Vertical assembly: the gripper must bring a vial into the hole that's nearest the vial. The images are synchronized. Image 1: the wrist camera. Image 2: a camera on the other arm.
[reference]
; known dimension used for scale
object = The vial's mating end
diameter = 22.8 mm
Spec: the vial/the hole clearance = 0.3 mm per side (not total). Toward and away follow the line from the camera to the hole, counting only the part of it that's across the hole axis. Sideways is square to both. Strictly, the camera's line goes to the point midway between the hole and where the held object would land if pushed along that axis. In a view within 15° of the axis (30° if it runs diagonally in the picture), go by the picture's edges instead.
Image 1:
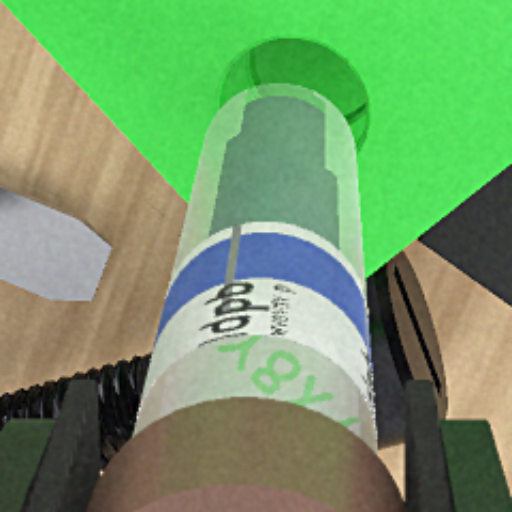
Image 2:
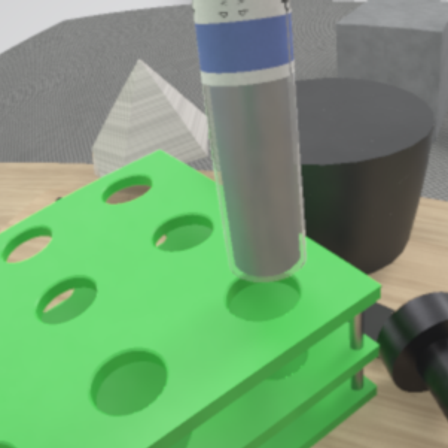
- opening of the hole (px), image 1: (291,111)
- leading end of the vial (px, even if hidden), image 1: (279,154)
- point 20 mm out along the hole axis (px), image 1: (271,152)
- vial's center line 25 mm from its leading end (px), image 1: (274,216)
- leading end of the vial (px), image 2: (267,262)
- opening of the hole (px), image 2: (262,293)
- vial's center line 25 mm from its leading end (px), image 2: (259,184)
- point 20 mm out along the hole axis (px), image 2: (254,241)
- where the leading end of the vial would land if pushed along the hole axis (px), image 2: (272,292)
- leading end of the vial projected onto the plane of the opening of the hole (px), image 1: (291,129)
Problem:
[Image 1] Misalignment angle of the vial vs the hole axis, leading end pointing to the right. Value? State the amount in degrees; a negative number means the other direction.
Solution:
-6.8
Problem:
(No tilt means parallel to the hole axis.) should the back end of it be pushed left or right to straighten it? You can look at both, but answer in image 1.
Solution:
left
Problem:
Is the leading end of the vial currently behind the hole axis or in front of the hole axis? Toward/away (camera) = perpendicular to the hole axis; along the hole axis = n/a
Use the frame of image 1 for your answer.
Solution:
behind
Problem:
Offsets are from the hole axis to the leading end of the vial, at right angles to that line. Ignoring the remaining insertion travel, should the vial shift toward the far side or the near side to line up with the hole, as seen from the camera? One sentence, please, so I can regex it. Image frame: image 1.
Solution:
It should shift toward the near side.
